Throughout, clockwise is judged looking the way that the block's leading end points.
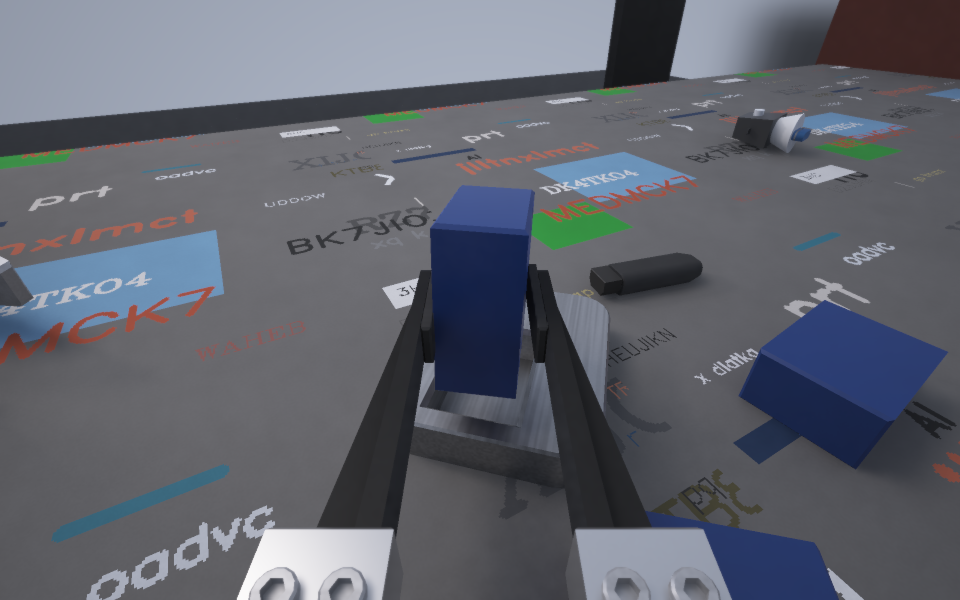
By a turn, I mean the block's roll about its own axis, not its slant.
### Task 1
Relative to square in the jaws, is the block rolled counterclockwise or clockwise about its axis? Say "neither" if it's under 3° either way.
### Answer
clockwise
